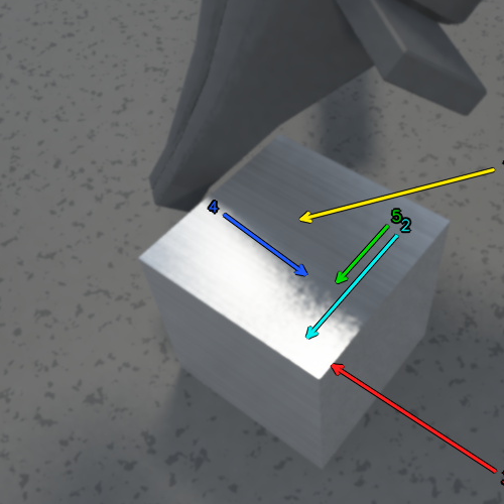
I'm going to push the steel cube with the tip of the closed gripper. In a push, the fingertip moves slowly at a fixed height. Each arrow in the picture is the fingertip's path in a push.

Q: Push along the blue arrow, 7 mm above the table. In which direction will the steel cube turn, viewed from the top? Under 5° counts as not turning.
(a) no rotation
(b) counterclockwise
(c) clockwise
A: c
